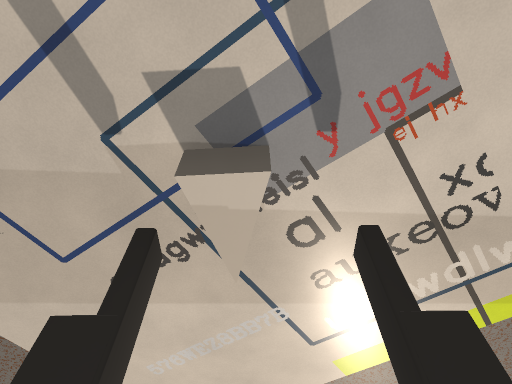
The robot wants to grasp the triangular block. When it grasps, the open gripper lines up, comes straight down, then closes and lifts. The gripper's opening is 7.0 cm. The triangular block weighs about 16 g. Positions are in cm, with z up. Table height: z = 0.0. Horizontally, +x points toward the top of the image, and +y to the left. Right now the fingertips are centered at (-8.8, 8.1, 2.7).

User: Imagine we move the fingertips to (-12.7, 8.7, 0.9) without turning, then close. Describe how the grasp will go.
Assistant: The fingers miss it, and close on air.
